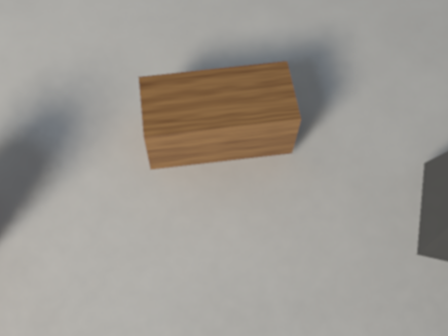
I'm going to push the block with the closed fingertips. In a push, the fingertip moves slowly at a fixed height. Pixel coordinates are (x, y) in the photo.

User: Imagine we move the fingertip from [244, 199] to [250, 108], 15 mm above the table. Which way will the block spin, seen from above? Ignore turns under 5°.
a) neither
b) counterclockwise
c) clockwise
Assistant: b
